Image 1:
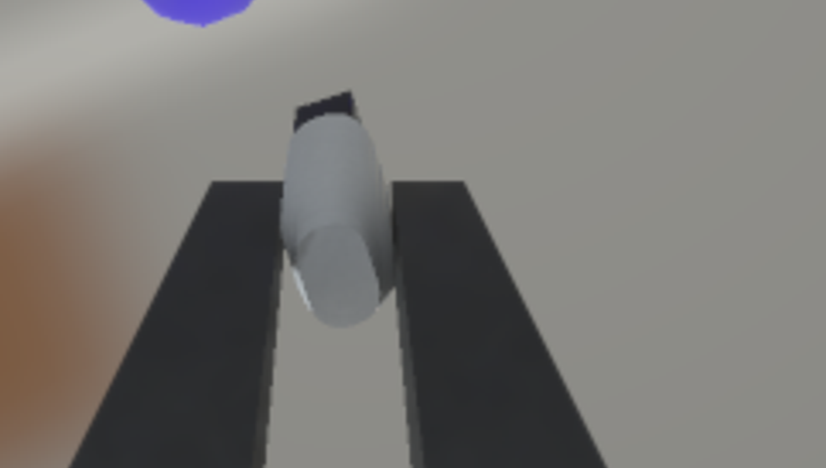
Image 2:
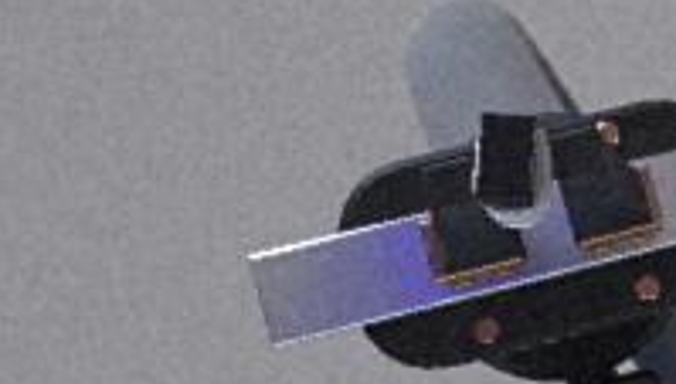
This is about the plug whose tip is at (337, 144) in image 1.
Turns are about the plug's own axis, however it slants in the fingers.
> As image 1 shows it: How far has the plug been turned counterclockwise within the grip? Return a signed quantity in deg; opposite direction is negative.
18
